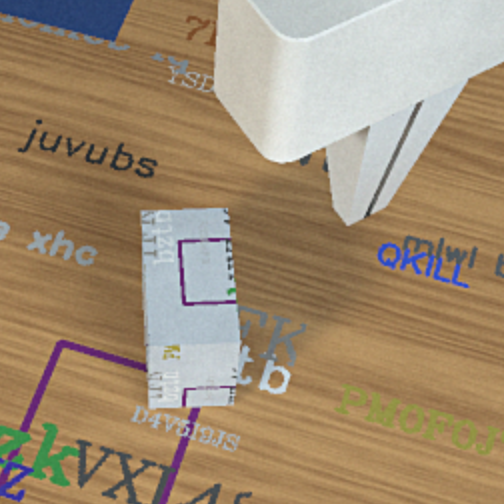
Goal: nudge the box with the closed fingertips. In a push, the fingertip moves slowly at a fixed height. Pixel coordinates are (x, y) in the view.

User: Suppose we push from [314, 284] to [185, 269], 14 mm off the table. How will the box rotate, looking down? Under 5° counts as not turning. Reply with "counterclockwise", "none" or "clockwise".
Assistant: counterclockwise
